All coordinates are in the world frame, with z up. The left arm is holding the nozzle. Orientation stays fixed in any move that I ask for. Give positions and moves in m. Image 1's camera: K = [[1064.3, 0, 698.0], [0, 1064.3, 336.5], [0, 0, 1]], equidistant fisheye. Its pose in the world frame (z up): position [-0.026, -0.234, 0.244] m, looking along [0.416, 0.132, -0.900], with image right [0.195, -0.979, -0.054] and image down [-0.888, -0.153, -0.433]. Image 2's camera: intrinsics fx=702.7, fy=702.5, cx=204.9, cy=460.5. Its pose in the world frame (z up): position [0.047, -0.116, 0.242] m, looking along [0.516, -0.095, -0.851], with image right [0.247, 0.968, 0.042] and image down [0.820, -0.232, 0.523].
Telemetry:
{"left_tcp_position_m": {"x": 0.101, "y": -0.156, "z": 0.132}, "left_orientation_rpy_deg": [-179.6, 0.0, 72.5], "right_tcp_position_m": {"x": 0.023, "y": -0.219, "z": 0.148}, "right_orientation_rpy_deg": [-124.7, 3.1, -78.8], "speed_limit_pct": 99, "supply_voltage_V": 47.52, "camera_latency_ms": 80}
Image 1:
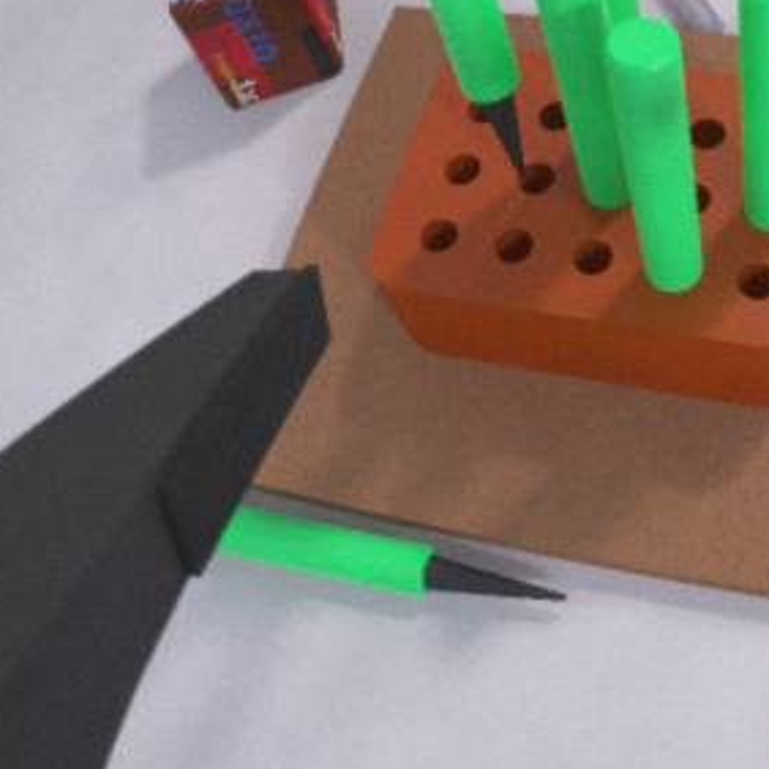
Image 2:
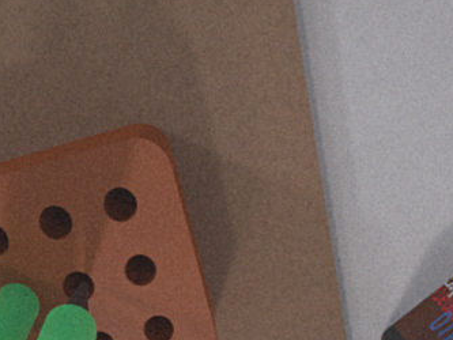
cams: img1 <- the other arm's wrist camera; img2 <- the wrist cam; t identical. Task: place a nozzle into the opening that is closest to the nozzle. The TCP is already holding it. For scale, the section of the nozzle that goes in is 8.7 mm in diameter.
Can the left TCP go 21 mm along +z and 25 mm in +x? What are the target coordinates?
{"x": 0.126, "y": -0.156, "z": 0.153}

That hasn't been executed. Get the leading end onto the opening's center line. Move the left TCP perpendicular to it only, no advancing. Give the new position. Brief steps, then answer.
Now at {"x": 0.101, "y": -0.156, "z": 0.132}
Move by {"x": 0.001, "y": -0.002, "z": 0.000}
x: 0.101 + 0.001 = 0.102
y: -0.156 - 0.002 = -0.158
z: 0.132 + 0.000 = 0.132
So: {"x": 0.102, "y": -0.158, "z": 0.132}
